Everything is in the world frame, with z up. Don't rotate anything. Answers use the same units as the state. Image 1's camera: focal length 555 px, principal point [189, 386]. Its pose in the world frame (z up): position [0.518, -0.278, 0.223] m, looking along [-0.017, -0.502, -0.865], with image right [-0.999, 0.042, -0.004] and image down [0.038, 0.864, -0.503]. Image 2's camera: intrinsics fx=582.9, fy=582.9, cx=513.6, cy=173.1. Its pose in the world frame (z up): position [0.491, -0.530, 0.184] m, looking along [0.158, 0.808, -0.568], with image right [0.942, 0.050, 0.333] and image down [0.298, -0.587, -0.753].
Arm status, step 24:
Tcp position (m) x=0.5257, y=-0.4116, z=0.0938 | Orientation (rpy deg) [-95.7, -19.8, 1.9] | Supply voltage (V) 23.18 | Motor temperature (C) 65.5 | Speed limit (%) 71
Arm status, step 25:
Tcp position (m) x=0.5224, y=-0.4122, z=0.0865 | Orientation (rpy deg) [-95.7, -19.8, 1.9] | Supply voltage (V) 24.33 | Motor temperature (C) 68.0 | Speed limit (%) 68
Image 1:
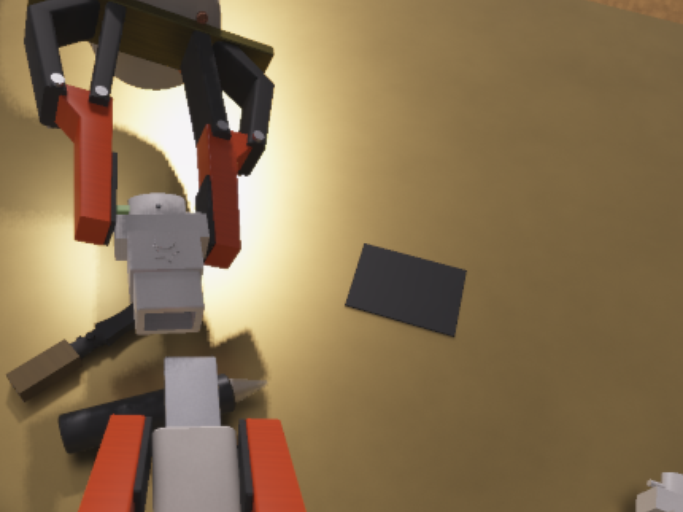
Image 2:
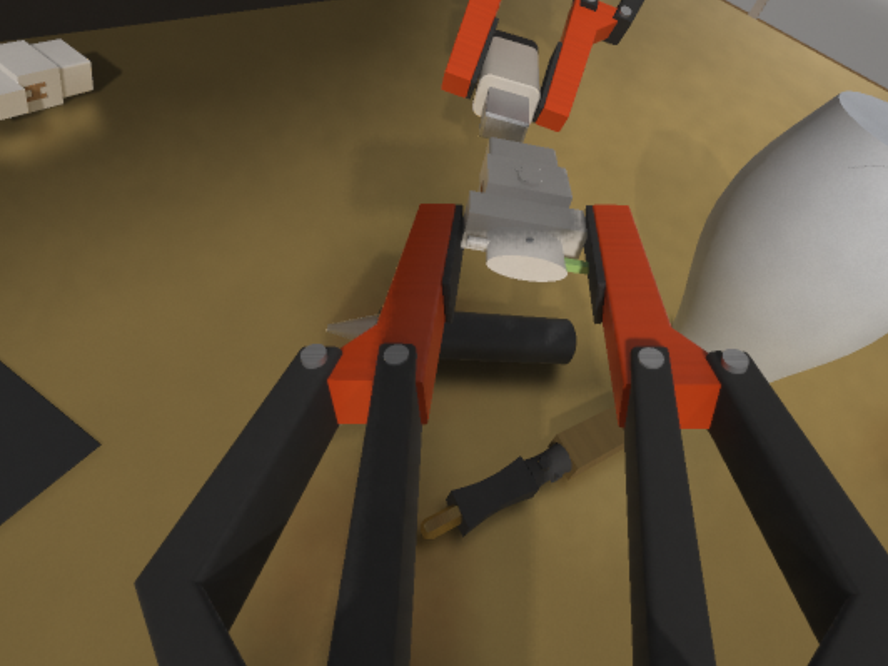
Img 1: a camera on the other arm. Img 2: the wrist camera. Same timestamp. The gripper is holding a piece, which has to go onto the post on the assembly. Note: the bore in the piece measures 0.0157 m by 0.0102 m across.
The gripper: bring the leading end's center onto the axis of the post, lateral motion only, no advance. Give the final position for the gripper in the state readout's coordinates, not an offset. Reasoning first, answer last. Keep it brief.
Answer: Now at x=0.5224, y=-0.4122, z=0.0865
Move by x=-0.0055, y=0.0002, z=0.0016
x: 0.5224 - 0.0055 = 0.5169
y: -0.4122 + 0.0002 = -0.4120
z: 0.0865 + 0.0016 = 0.0881
Answer: x=0.5169, y=-0.4120, z=0.0881
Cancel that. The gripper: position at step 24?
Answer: x=0.5257, y=-0.4116, z=0.0938
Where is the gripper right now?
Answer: x=0.5224, y=-0.4122, z=0.0865
